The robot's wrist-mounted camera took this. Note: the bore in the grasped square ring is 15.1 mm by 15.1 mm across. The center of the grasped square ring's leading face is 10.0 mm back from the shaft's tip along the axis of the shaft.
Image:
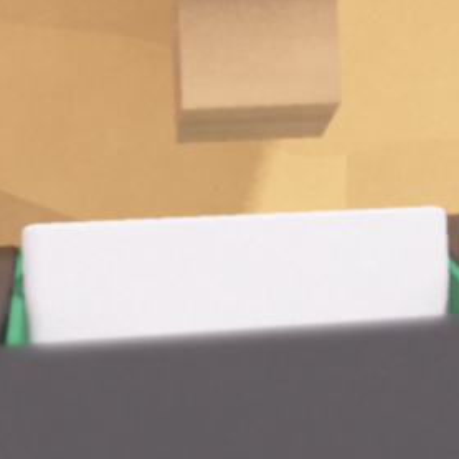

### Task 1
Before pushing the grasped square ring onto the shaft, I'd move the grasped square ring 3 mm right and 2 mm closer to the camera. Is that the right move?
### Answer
Yes. It's already straight, so go ahead.
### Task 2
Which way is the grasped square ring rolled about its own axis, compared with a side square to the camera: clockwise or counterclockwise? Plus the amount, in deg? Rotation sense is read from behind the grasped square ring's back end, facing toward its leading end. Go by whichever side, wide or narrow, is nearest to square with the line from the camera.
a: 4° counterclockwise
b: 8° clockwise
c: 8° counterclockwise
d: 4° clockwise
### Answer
d
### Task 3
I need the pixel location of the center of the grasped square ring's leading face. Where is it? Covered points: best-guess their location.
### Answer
(221, 249)
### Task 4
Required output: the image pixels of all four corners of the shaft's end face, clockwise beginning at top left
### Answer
(182, 109), (341, 102), (321, 137), (175, 143)
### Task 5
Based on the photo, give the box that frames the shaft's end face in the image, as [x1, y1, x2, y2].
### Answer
[175, 102, 341, 143]
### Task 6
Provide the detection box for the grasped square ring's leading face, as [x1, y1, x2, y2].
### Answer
[20, 205, 448, 284]
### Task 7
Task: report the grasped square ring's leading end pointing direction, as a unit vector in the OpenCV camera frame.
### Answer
[-0.04, -1.00, 0.02]
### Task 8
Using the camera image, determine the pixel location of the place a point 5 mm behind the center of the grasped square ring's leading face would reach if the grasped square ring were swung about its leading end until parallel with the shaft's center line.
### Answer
(223, 308)
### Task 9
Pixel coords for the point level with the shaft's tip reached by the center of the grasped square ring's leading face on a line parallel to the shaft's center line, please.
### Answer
(216, 131)
